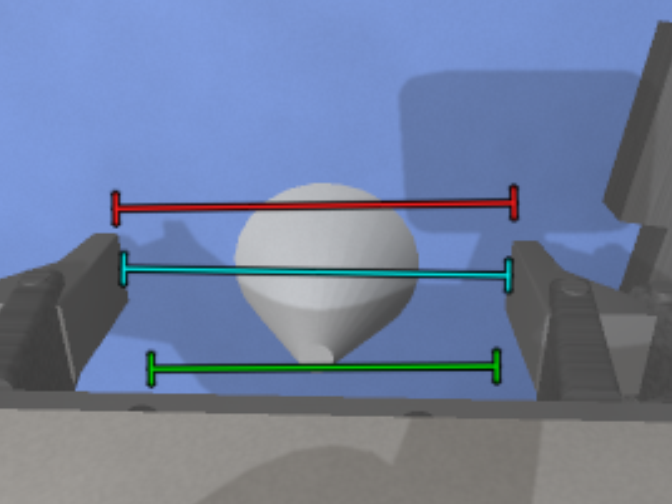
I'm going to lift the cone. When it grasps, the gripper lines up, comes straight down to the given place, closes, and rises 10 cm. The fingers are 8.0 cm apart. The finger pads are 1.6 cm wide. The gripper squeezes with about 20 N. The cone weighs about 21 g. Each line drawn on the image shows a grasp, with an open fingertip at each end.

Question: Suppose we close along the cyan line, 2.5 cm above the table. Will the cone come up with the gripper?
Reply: No
